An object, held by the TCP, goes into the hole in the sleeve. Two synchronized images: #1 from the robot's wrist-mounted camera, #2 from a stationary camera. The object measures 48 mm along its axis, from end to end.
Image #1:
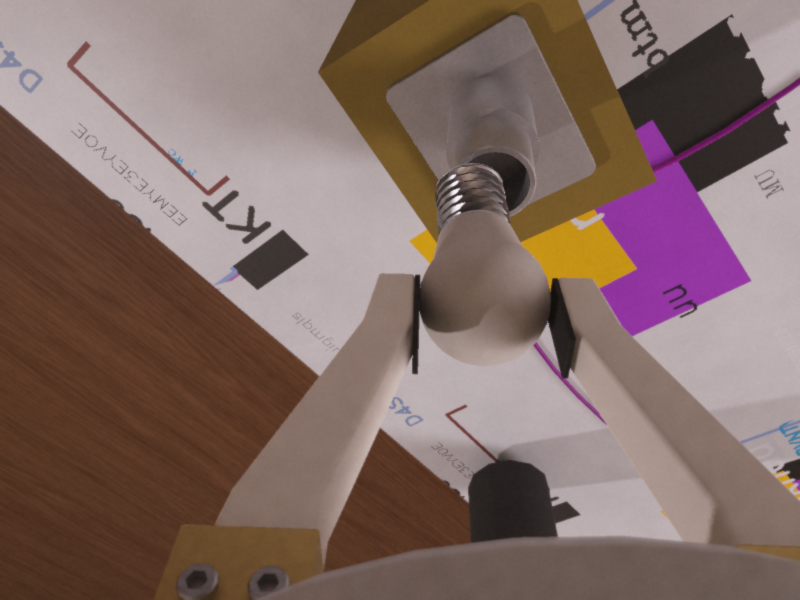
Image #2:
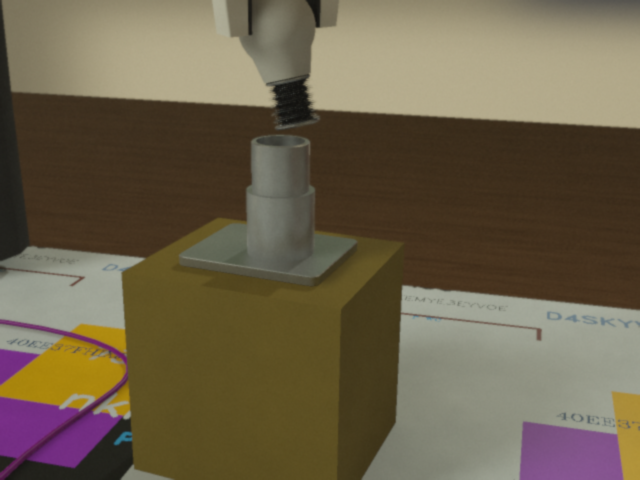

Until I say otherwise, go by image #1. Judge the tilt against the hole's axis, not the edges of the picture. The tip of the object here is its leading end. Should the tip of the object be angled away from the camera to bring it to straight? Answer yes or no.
yes
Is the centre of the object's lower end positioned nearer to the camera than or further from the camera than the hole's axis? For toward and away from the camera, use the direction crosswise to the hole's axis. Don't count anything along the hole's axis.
nearer
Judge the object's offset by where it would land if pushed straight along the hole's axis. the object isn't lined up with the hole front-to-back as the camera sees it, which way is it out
forward, toward the camera
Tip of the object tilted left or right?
Left
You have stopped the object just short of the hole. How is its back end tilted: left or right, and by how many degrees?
Right, 5°
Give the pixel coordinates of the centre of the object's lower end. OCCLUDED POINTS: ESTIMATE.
(468, 188)
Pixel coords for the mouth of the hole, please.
(493, 184)
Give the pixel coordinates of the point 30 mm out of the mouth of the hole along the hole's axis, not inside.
(497, 253)
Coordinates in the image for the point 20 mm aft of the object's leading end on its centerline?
(477, 248)
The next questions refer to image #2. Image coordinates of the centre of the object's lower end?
(297, 125)
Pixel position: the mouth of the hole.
(280, 140)
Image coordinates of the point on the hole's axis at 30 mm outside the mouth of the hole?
(280, 55)
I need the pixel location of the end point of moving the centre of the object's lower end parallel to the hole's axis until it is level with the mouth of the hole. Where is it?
(297, 139)
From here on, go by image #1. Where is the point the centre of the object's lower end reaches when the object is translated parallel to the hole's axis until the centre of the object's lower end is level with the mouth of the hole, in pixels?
(468, 177)
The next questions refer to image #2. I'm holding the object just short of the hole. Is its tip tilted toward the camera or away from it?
Toward the camera.
